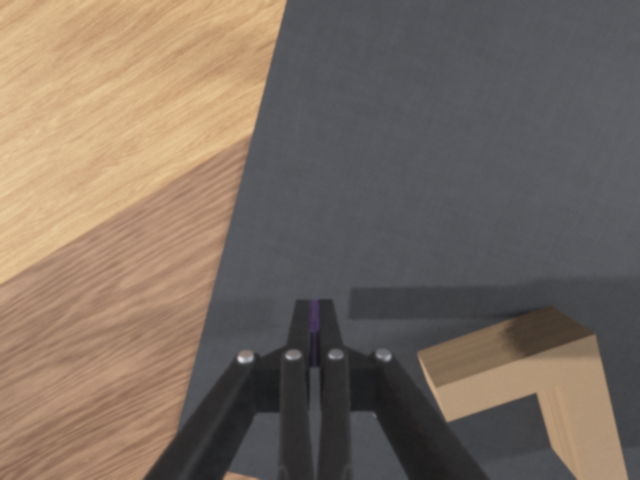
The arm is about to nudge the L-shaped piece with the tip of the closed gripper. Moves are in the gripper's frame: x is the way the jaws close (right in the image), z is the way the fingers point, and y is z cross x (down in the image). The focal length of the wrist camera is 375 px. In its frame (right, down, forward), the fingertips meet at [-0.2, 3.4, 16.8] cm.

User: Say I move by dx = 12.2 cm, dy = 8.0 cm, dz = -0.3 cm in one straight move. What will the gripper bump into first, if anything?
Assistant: The L-shaped piece

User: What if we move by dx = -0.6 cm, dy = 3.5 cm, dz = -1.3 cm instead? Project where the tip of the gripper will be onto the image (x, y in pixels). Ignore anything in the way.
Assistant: [301, 401]
